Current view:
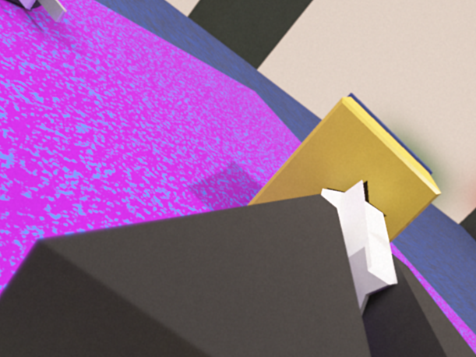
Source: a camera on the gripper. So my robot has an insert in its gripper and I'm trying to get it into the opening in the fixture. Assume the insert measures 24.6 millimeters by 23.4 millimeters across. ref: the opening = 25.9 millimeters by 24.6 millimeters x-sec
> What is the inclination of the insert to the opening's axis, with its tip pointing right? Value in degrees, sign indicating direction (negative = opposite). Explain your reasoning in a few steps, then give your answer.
Tip at [348, 209]
30 mm back along its center line: [348, 236]
If it were straight, that would be at [342, 230]
The difference has a component of 5.9 px right
At about 3.07 px/mm, that's 5.9 / 3.07 = 1.9 mm
Its rear end leans asin(1.9 / 30) = 4° that way, so its tip points left
Answer: -4
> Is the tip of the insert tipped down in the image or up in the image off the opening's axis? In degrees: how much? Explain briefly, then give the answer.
Tip at [348, 209]
30 mm back along its center line: [348, 236]
If it were straight, that would be at [342, 230]
The difference has a component of 5.7 px down in the image
At about 2.97 px/mm, that's 5.7 / 2.97 = 1.9 mm
Its rear end leans asin(1.9 / 30) = 4° that way, so its tip points up in the image
Answer: Up, 4°
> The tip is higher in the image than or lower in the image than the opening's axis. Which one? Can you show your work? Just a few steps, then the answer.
Tip at [348, 209], opening at [352, 211]
Gap along the axis ≈ 3.3 mm
Pushed straight in, it lands at [349, 207]
Its miss has a component of 3.5 px up in the image
Scale that way ≈ 2.5 px/mm
Offset = 3.5 / 2.5 = 1.4 mm
Answer: Higher
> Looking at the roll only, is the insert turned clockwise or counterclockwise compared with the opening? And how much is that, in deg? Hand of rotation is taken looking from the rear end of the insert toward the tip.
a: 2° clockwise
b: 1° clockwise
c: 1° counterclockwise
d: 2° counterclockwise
d
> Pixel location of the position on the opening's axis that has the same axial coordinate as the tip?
[351, 213]
